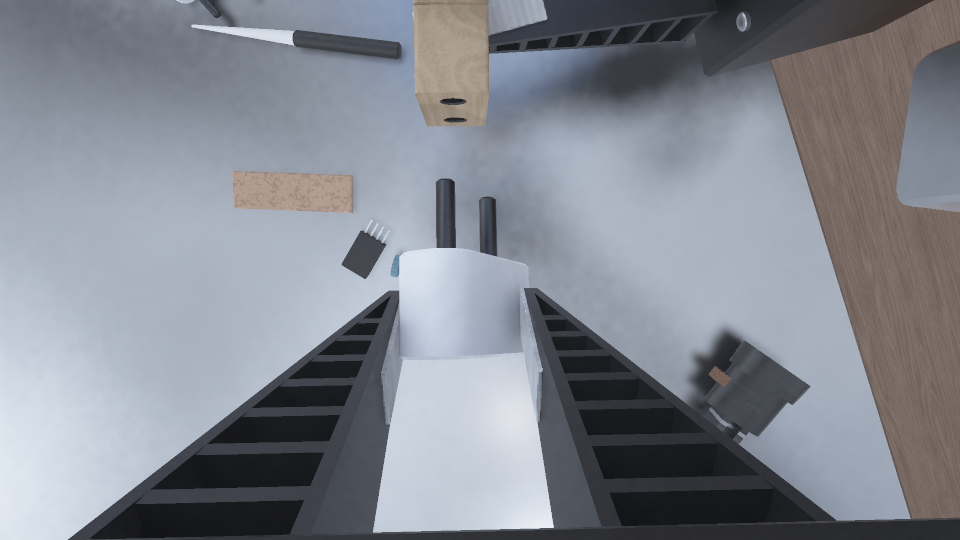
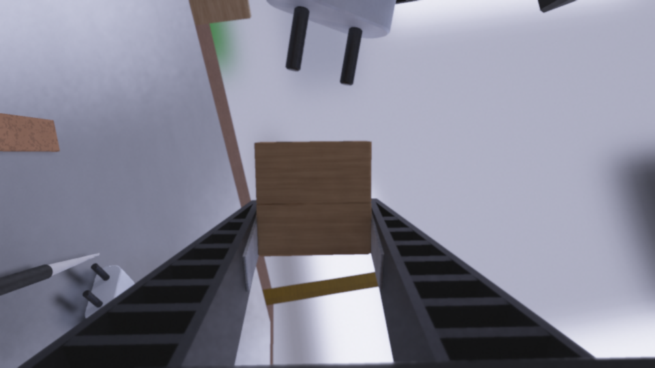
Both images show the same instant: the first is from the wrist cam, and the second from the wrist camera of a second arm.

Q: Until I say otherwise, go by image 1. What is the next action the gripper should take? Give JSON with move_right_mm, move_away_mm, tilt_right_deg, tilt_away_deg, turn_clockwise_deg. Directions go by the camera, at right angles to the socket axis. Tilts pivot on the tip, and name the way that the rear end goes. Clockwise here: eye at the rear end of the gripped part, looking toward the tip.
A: {"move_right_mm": -3.0, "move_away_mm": 2.5, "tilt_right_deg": 0, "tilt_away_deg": 10, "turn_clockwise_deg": 31}
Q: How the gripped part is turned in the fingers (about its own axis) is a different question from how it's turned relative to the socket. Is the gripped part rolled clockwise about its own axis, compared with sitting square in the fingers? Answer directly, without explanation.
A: No
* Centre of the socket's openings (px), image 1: [454, 111]
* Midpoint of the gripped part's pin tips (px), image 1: [467, 189]
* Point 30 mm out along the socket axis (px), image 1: [456, 236]
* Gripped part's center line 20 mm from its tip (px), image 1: [469, 273]
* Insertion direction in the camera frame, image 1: [-0.01, -1.00, -0.05]
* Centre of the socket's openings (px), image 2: [313, 141]
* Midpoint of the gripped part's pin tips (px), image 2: [320, 77]
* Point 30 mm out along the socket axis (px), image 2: [312, 42]
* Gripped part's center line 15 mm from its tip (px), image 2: [329, 25]
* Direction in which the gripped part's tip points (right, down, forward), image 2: [-0.17, 0.98, 0.13]
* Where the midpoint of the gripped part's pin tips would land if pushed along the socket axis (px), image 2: [321, 141]
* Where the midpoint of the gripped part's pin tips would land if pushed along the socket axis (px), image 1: [466, 109]
